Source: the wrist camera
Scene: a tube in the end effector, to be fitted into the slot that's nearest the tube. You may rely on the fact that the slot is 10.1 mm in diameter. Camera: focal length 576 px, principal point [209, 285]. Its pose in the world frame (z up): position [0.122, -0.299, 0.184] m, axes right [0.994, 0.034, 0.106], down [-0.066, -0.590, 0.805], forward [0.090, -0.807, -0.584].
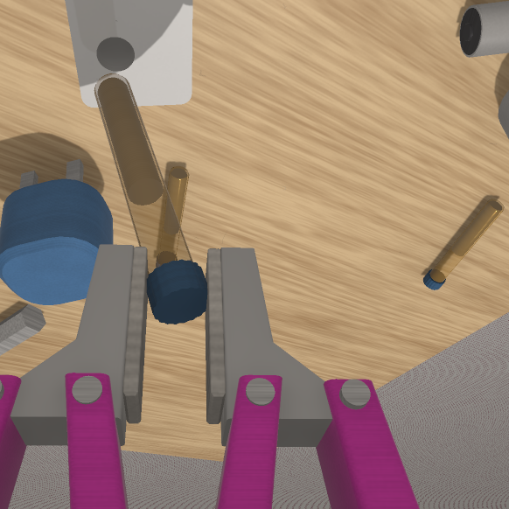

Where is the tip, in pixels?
[111, 88]
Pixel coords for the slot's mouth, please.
[115, 54]
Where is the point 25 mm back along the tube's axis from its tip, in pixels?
[132, 151]
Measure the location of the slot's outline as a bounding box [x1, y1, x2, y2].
[96, 37, 134, 71]
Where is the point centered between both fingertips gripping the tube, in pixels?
[177, 265]
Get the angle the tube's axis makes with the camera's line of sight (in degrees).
35
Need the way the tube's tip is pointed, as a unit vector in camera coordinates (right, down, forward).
[-0.29, -0.78, 0.56]
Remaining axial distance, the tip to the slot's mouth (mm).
13 mm
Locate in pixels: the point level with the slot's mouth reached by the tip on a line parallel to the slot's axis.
[111, 58]
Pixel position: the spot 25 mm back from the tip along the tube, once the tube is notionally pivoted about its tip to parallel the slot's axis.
[112, 153]
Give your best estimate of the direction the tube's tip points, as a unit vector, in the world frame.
[-0.18, 0.00, -0.98]
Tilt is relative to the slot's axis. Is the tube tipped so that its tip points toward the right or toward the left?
Its tip points toward the left.
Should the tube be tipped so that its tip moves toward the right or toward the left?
Its tip should move toward the right.
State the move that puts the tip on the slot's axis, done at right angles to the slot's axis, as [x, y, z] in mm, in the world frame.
[1.3, 1.0, 0.0]
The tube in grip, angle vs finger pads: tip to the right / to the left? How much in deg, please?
16° left
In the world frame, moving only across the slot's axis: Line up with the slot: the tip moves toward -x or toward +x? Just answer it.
+x
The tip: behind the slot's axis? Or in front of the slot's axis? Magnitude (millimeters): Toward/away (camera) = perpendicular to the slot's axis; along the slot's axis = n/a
1 mm behind
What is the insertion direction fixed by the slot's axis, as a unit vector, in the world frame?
[0.00, 0.00, -1.00]
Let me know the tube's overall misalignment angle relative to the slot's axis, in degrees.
11
